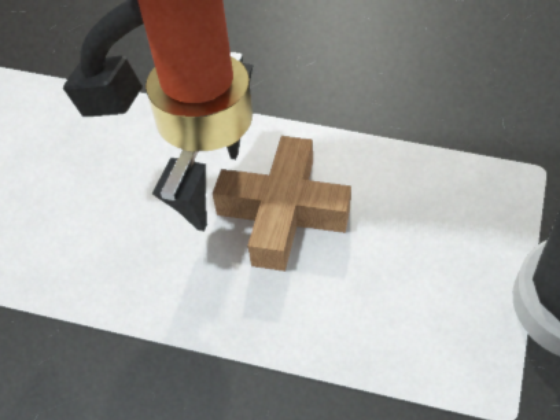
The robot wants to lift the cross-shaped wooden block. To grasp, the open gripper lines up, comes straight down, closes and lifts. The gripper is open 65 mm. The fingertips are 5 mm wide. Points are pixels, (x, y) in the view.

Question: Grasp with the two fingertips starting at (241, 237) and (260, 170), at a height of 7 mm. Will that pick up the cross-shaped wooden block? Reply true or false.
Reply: true
